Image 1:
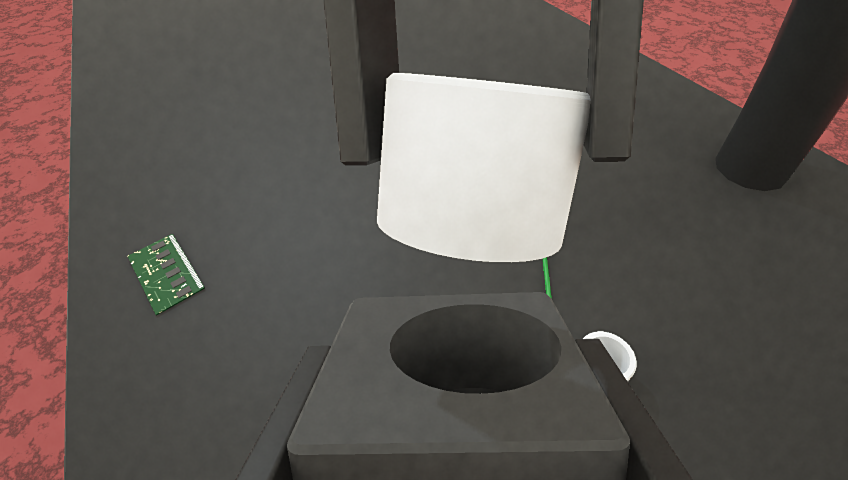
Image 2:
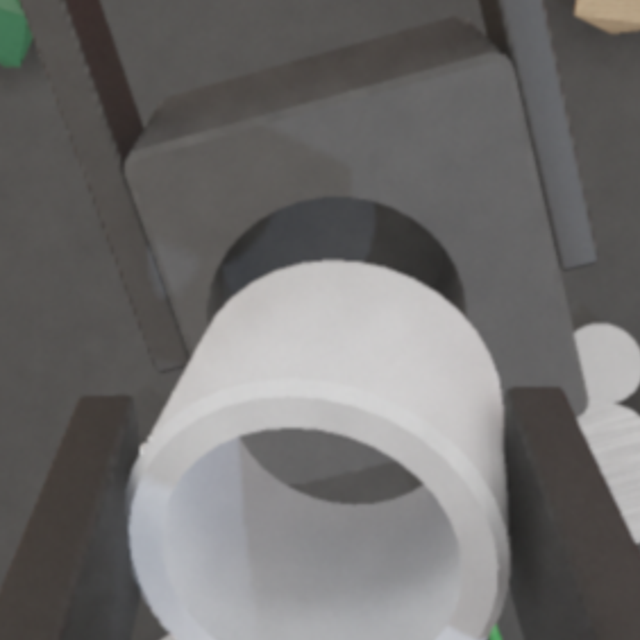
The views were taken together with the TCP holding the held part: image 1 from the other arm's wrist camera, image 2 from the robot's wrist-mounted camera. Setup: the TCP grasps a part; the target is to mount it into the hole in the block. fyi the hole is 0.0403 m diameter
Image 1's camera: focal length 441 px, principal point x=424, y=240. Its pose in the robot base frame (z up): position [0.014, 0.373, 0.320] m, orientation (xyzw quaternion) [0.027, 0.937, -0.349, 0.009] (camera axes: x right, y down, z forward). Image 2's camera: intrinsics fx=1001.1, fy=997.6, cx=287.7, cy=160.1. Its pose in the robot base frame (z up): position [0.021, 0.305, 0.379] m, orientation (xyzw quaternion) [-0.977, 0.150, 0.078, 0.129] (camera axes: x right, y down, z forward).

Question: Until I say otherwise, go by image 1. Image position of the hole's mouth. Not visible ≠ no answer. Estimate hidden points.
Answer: x=473, y=340
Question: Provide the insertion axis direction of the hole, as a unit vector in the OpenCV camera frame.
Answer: [0.05, 0.95, 0.29]
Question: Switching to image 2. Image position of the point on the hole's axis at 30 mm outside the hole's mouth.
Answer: x=343, y=424
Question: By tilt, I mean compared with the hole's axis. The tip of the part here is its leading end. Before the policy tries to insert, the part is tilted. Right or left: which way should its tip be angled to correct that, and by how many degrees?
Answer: Left, 9.0 degrees
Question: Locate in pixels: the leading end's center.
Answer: x=343, y=403
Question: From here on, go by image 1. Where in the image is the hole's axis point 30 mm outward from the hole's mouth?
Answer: x=470, y=219
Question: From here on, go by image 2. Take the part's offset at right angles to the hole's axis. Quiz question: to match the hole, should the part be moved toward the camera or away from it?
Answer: Away from it
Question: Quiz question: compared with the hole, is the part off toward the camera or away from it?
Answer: Toward it
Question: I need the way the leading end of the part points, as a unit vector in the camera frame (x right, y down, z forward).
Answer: [0.17, -0.30, 0.94]
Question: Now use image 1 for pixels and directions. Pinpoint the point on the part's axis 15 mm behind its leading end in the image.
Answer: x=478, y=156
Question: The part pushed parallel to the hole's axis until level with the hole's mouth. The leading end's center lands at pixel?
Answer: x=471, y=346
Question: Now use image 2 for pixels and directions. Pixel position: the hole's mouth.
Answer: x=336, y=318
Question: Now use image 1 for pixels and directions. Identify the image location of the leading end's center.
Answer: x=468, y=226
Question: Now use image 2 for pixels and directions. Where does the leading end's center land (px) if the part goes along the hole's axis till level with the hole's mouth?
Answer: x=336, y=304
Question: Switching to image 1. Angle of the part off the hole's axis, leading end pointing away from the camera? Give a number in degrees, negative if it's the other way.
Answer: 1.4
